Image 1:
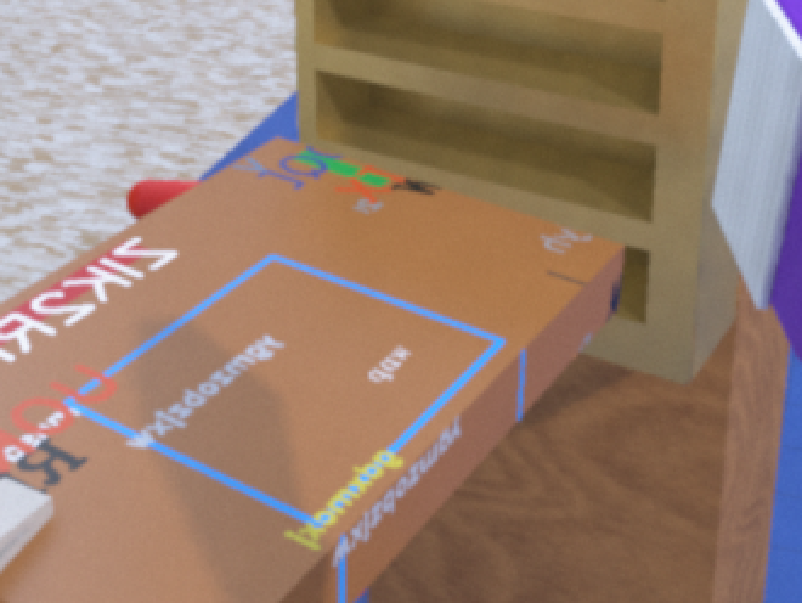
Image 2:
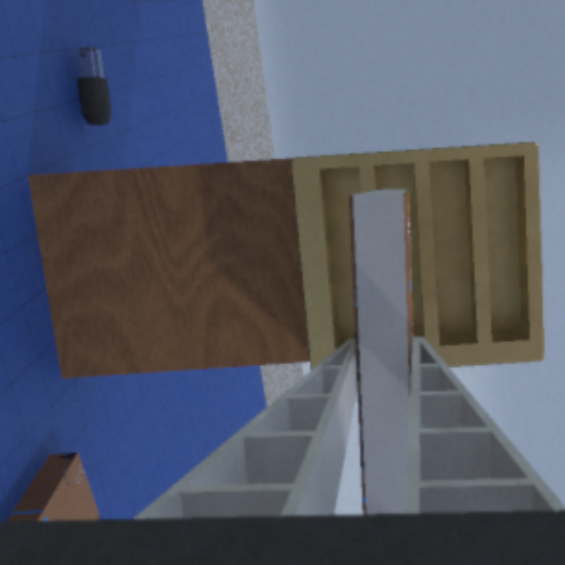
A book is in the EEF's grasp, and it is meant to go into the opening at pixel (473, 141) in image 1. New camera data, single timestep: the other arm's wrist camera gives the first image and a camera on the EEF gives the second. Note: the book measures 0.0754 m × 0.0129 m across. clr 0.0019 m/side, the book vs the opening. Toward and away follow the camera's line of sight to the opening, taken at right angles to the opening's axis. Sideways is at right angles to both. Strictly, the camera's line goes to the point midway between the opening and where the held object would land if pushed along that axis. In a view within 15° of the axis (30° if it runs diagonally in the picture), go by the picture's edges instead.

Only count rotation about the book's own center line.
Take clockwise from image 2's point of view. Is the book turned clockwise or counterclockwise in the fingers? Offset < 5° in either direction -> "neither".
neither
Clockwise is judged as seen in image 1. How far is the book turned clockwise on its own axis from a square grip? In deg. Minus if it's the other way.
0.0
